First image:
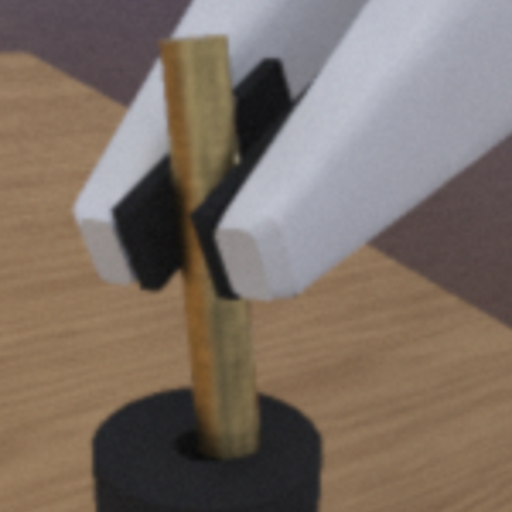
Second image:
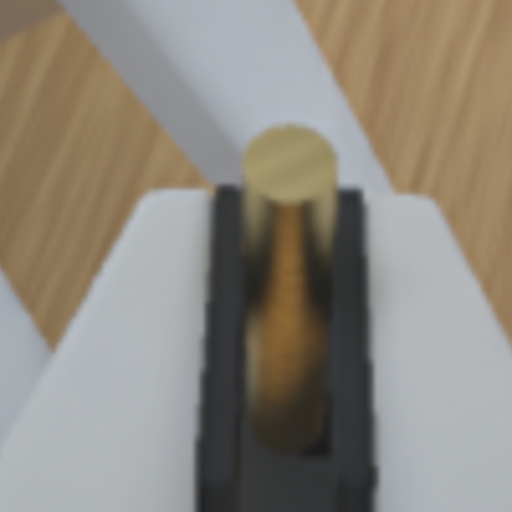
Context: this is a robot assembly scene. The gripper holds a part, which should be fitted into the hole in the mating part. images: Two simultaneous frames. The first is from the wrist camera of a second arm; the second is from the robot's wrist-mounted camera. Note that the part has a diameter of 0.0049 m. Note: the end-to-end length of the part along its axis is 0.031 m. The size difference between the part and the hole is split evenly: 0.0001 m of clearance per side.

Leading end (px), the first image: (229, 444)
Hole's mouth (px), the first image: (206, 442)
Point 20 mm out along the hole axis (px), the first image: (205, 202)
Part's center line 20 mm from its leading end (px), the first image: (207, 192)
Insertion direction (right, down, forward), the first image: [0.00, 0.92, 0.40]
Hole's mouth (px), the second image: (319, 424)
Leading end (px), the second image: (286, 421)
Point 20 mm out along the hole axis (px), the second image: (277, 257)
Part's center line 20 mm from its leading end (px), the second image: (288, 272)
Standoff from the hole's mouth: 0.5 mm
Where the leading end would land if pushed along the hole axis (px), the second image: (287, 425)
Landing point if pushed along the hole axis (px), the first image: (229, 450)
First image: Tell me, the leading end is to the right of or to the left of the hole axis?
Right
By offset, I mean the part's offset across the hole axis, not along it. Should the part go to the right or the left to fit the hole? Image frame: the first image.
It should go to the left.
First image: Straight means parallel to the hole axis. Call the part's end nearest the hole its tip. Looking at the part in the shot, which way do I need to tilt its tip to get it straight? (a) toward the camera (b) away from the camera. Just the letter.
b
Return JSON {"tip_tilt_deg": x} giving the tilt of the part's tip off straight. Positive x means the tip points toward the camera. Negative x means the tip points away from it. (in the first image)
{"tip_tilt_deg": 8}
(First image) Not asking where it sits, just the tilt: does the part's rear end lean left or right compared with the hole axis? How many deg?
5 degrees left
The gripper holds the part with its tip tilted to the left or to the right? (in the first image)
The tip is tilted to the right.
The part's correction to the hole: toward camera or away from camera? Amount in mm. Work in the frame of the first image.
Away from camera, 1.2 mm.
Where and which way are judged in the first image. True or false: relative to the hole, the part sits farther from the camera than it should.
False
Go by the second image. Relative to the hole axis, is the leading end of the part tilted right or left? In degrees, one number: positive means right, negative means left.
-7
